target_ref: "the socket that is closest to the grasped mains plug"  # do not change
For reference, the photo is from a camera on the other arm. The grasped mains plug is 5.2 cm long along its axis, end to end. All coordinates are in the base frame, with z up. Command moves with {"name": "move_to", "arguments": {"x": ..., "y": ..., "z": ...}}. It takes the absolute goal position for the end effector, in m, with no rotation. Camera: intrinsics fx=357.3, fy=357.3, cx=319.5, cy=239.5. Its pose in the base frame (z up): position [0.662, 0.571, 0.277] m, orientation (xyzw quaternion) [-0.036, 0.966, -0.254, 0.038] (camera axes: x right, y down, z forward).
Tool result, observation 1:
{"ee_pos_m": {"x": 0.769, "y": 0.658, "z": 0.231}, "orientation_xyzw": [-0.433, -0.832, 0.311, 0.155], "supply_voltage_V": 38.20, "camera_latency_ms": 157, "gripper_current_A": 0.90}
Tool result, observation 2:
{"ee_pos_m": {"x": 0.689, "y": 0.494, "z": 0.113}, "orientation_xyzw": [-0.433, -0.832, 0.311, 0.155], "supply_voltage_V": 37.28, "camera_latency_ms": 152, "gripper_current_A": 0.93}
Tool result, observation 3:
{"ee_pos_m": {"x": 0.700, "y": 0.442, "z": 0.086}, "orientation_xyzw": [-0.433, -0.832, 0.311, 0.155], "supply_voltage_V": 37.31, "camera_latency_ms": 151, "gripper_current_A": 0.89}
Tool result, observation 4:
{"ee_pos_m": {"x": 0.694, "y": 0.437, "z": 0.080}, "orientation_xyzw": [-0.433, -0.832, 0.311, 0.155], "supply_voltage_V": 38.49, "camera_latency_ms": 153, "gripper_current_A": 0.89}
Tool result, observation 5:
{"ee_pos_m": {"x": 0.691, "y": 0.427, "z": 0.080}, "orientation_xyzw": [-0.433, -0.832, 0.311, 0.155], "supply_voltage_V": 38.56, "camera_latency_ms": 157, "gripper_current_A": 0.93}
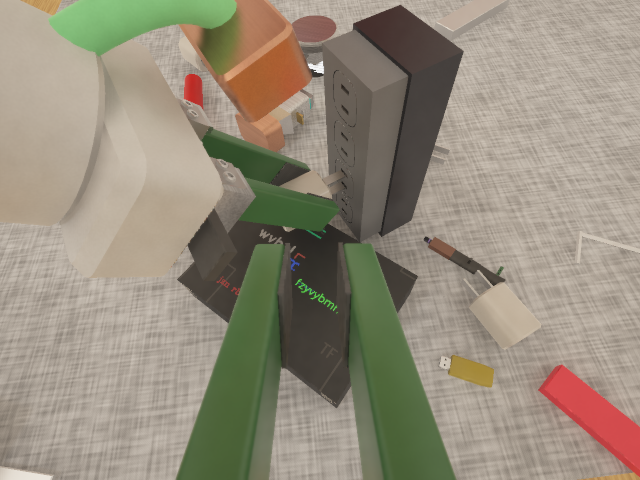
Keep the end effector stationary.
{"name": "move_to", "arguments": {"x": 0.691, "y": 0.427, "z": 0.080}}
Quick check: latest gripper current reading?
0.93 A
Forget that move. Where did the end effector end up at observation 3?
{"x": 0.700, "y": 0.442, "z": 0.086}
